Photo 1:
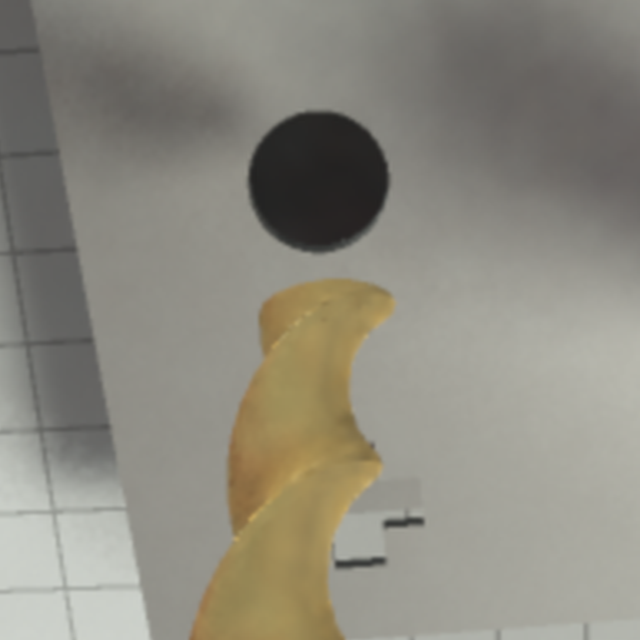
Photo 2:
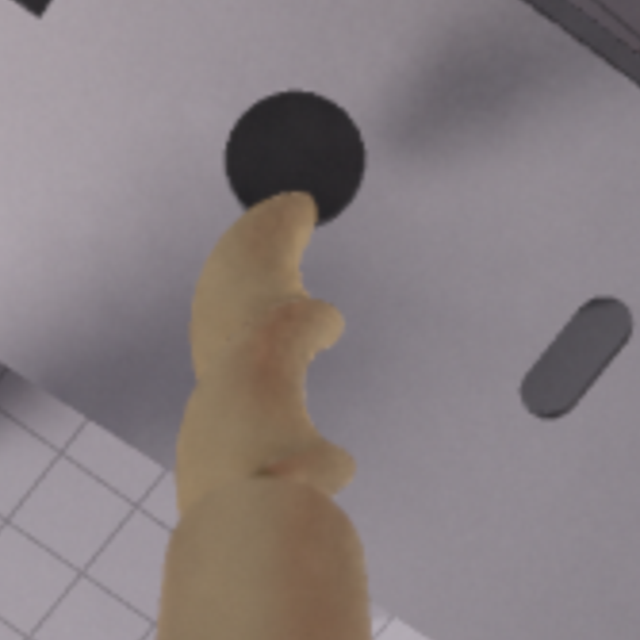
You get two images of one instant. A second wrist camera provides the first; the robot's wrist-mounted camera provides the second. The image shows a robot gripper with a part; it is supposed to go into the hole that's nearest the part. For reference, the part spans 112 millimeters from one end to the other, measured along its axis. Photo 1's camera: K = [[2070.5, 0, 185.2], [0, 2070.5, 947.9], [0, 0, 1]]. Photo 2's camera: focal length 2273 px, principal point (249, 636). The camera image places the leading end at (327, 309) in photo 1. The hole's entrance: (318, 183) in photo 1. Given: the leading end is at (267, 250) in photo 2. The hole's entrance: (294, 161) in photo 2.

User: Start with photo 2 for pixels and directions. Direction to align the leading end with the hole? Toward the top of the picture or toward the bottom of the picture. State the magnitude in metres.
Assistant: Up, 0.0007 m
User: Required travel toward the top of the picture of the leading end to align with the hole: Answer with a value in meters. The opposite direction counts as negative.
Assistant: +0.0007
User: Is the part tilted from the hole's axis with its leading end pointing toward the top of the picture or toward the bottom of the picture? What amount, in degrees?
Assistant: Down, 1 deg
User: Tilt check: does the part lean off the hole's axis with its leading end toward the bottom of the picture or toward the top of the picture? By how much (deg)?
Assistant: Down, 1 deg
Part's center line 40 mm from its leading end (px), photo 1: (291, 556)
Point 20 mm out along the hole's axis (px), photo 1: (304, 269)
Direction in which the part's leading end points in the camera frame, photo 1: [0.11, -0.64, 0.76]
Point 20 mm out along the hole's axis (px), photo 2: (297, 224)
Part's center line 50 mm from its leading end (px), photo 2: (265, 484)
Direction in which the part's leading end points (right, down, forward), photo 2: [0.01, -0.44, 0.90]
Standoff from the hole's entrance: 0.0249 m
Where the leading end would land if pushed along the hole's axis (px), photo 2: (267, 169)
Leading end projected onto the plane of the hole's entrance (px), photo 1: (341, 198)
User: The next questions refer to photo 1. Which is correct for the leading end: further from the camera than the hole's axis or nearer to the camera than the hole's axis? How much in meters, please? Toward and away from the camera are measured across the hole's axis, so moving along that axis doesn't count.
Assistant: Further, 0.0011 m
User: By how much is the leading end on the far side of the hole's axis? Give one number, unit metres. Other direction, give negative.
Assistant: +0.0011
